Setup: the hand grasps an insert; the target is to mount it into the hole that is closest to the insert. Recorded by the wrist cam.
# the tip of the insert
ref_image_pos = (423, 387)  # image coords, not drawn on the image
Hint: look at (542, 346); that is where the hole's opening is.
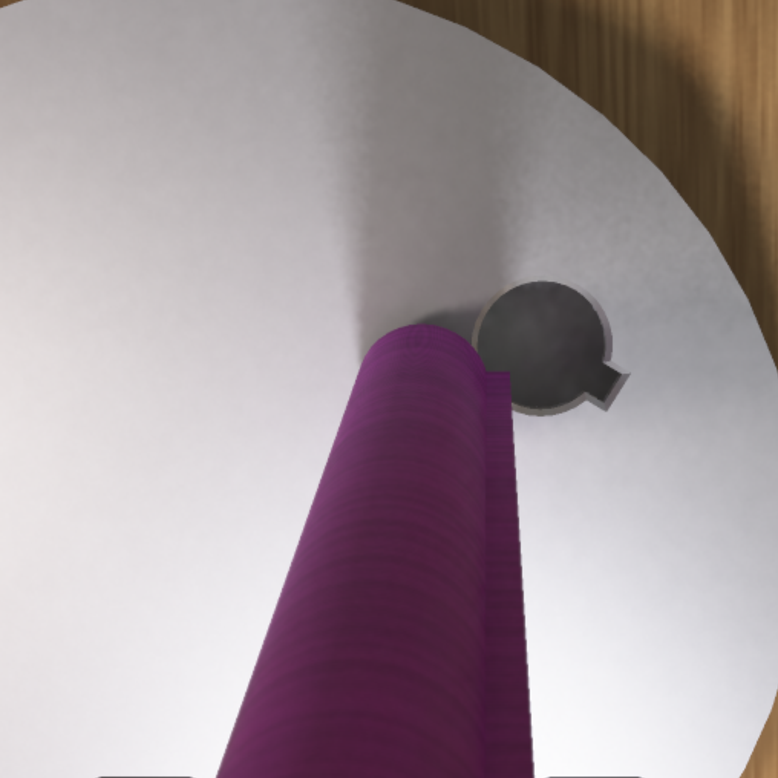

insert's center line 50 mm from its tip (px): (399, 526)
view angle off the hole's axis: 9°
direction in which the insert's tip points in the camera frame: [0.00, -0.38, 0.92]
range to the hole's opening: 17.7 cm
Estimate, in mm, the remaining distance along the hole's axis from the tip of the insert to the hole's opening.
Unclear from nearly end-on: about 0 to 15 mm. A look from the side would settle it.
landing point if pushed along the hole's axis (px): (423, 382)
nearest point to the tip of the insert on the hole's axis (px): (544, 350)
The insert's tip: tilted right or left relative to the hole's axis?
right
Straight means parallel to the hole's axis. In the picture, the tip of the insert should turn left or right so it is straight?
left
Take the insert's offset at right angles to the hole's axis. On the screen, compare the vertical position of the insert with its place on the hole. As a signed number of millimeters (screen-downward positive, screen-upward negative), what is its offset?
+5.9 mm
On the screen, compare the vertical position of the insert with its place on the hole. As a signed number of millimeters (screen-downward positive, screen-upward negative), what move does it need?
-5.9 mm
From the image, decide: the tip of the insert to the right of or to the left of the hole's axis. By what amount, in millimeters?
left, 19.6 mm
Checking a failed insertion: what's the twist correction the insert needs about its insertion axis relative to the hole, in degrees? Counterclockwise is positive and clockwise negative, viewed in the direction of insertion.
-31°
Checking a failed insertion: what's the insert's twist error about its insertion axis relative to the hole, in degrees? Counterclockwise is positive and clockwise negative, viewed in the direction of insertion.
31°
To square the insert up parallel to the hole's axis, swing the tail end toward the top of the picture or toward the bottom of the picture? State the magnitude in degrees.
up, 9°
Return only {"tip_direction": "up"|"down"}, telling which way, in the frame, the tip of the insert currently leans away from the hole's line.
{"tip_direction": "up"}
